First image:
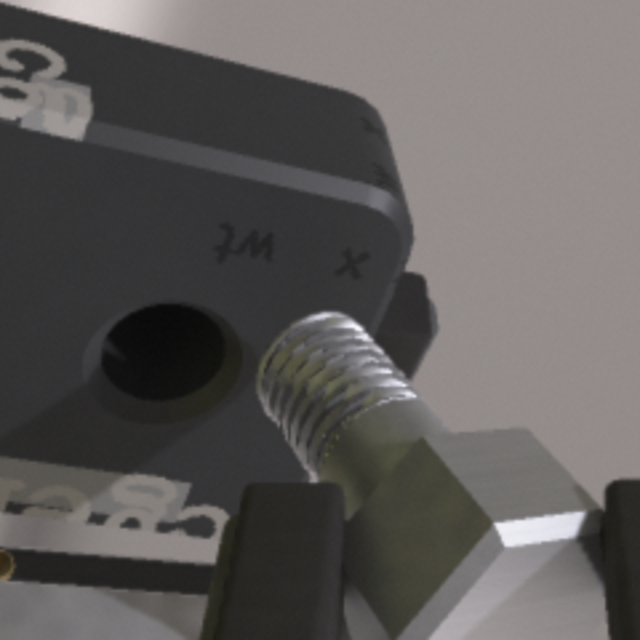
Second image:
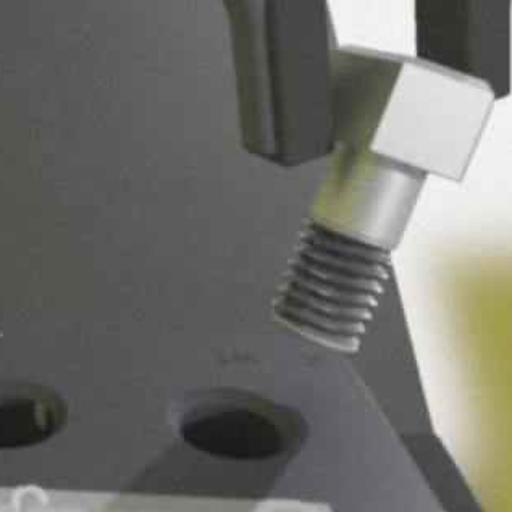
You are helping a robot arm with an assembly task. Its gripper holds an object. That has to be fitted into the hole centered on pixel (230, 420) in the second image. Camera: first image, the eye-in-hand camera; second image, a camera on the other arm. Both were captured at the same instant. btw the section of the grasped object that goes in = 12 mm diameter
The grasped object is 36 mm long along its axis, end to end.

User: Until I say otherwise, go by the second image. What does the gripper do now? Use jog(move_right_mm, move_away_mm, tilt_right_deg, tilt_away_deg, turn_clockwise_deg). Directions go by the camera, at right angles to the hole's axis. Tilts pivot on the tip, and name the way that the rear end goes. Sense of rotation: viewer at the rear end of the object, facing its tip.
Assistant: jog(-8.7, -11.9, -15, -13, 0)

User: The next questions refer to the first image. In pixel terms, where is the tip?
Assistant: (309,362)

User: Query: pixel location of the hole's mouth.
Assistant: (163,363)

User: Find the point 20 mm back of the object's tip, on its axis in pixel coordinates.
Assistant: (411,494)

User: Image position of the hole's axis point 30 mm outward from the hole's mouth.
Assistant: (162,610)

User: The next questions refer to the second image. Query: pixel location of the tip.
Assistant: (311,332)

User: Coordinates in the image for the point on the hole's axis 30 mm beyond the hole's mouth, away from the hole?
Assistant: (249,186)

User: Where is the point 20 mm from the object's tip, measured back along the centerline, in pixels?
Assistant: (368,189)

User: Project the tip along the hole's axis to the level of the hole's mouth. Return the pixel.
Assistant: (305,384)

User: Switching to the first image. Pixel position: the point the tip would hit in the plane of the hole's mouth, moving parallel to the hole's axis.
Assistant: (302,312)
